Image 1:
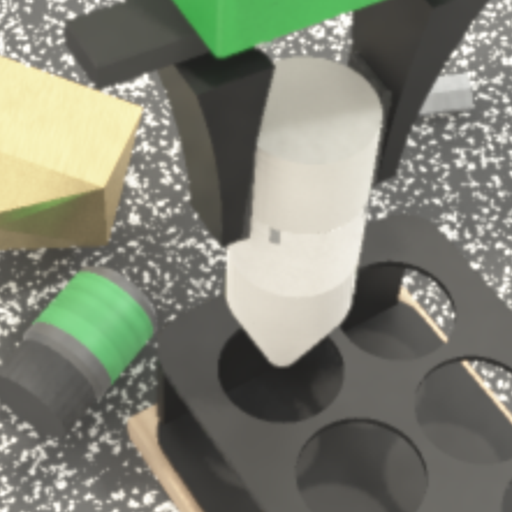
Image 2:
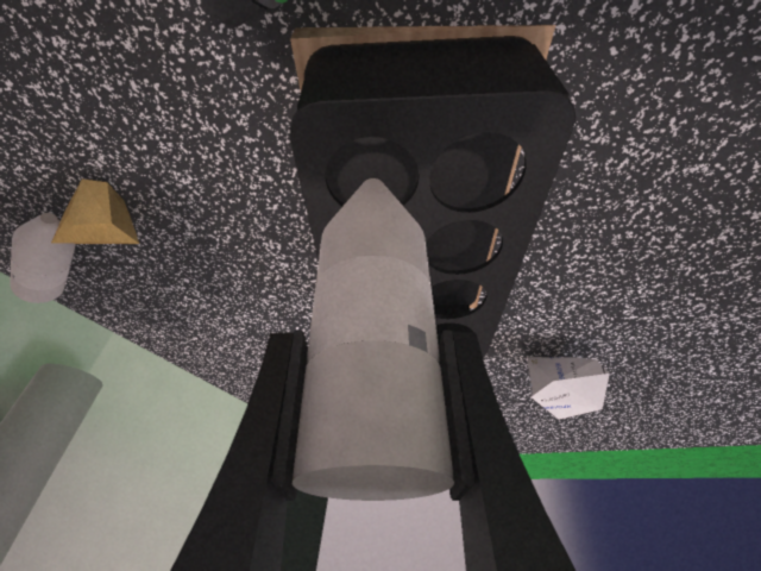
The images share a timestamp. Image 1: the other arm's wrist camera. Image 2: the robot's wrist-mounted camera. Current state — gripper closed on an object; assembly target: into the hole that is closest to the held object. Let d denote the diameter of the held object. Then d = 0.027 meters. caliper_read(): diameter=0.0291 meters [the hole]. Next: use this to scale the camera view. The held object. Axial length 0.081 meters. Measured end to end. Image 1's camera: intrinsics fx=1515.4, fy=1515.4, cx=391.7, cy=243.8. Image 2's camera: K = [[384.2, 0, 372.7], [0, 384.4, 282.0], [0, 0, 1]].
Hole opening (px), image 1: (281, 368)
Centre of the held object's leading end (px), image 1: (281, 353)
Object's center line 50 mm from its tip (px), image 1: (297, 213)
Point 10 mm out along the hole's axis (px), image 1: (283, 343)
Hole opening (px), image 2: (372, 180)
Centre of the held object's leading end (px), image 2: (373, 187)
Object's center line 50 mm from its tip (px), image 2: (373, 330)
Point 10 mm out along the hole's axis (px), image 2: (372, 200)
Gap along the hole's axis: 4.9 mm
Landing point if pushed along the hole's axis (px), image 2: (373, 177)
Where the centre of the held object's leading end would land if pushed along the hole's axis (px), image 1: (280, 365)
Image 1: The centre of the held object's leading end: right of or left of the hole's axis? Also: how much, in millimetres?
Left, 0.2 mm
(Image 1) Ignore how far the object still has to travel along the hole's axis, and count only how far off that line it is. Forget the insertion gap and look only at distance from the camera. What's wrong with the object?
Too far from the camera.
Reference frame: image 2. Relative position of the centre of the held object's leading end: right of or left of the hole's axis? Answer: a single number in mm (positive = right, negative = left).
0.3
